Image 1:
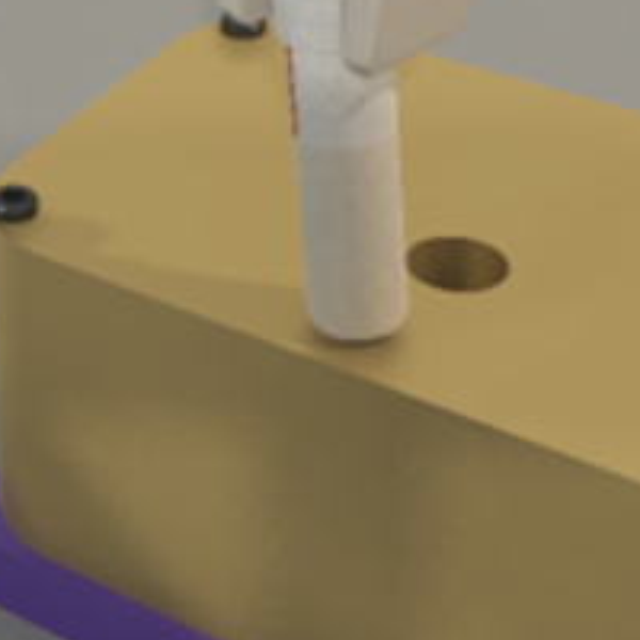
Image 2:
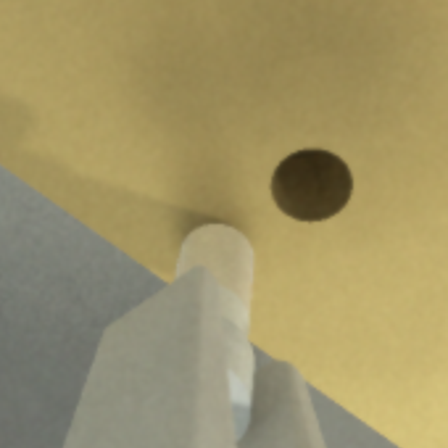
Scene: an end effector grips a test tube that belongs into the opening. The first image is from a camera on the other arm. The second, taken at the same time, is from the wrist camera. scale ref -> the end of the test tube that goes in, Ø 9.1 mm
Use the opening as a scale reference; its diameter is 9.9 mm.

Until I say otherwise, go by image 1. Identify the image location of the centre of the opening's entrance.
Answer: (456, 263)
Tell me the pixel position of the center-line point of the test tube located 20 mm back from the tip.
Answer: (344, 128)
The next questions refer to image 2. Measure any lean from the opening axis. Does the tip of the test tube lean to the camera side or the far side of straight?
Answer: It leans to the far side, by 8°.
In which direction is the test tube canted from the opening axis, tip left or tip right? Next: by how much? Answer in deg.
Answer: 4° right
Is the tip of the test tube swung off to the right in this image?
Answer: Yes.
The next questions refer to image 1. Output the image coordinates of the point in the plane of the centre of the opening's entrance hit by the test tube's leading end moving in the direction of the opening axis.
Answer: (357, 324)
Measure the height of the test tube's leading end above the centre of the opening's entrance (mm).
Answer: 1
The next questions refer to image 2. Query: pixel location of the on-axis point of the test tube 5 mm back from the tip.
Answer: (214, 271)
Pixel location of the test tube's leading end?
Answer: (216, 256)
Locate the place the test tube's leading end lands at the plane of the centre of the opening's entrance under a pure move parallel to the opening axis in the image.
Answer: (216, 253)
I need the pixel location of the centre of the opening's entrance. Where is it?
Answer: (311, 185)
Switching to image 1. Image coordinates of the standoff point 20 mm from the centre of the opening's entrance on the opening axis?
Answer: (471, 89)
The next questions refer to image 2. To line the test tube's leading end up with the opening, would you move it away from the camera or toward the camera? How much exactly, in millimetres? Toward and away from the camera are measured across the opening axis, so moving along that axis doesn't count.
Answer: 8 mm toward
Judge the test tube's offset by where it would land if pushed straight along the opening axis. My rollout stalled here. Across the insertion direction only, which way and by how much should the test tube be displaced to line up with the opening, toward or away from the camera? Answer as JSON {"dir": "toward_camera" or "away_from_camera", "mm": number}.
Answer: {"dir": "toward_camera", "mm": 8}
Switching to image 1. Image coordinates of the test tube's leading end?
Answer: (357, 318)
